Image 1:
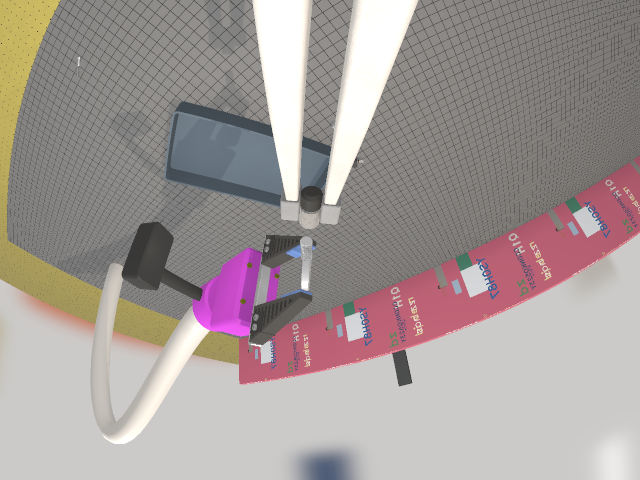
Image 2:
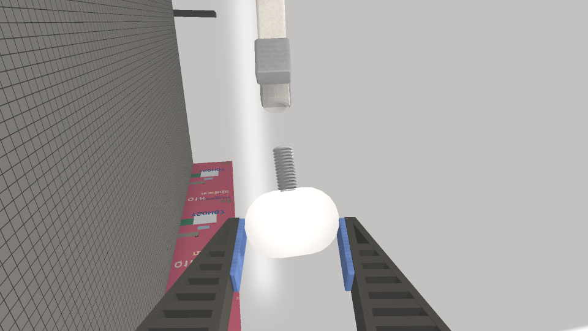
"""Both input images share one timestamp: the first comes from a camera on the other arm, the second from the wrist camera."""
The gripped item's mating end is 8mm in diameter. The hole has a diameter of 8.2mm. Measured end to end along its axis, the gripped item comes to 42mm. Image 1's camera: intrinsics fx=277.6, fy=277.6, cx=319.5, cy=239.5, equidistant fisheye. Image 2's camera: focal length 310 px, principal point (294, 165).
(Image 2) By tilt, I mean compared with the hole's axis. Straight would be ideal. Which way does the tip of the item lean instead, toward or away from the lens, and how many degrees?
Toward the lens, 4°
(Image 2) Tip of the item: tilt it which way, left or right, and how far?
5° to the right
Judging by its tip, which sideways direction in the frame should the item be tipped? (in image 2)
Right
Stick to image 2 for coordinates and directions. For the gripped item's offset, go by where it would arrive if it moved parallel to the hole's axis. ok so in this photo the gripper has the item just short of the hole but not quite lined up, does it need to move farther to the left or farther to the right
farther to the left
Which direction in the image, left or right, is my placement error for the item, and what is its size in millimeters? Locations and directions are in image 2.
Right, 1.5 mm
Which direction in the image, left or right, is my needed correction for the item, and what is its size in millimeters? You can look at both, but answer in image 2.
Left, 1.5 mm
